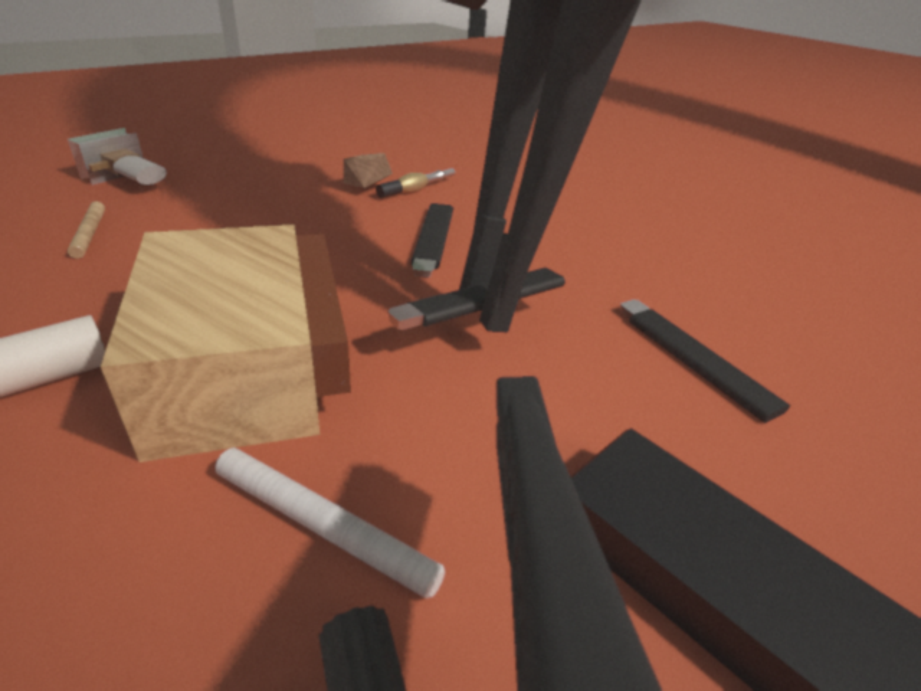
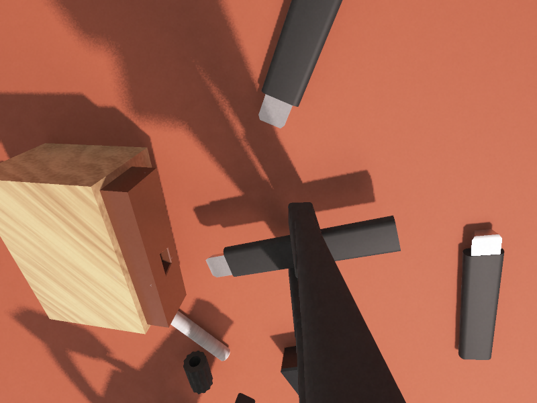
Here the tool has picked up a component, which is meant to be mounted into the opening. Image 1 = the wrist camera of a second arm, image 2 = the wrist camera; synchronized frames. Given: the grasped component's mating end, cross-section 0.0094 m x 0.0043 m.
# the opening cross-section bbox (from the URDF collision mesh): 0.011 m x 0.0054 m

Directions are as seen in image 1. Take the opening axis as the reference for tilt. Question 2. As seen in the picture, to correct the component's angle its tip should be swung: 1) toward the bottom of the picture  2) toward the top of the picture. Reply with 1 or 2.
2
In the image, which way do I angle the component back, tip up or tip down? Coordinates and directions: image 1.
Tip up
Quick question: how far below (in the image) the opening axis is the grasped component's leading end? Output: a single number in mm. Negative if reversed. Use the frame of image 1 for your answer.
3.7
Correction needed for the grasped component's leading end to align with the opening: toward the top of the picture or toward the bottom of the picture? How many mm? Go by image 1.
up, 3.7 mm
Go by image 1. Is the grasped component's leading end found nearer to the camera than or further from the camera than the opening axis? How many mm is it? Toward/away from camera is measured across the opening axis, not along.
nearer, 0.7 mm
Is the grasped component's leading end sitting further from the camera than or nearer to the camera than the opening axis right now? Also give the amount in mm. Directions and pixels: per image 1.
nearer, 0.7 mm
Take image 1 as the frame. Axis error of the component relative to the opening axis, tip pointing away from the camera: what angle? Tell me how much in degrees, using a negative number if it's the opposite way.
-16
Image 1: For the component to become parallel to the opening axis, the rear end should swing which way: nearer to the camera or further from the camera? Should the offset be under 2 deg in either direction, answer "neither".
nearer
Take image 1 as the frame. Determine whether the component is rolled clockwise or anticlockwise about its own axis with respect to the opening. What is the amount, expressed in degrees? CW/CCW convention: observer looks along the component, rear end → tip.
clockwise, 6 deg
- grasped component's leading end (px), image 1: (393, 320)
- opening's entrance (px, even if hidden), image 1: (337, 314)
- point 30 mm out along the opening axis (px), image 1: (428, 306)
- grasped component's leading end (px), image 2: (210, 265)
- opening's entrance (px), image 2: (166, 260)
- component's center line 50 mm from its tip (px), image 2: (332, 244)
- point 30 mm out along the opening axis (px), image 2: (237, 268)
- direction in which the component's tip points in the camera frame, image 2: [-0.93, 0.21, 0.30]
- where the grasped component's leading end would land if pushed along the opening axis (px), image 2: (170, 260)
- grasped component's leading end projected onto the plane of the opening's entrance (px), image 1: (339, 326)
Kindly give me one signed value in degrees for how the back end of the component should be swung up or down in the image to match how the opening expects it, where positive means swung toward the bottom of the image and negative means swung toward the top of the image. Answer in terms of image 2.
+14°
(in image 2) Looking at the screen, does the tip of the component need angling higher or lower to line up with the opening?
Higher
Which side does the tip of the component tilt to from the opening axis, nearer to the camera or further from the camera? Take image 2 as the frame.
further
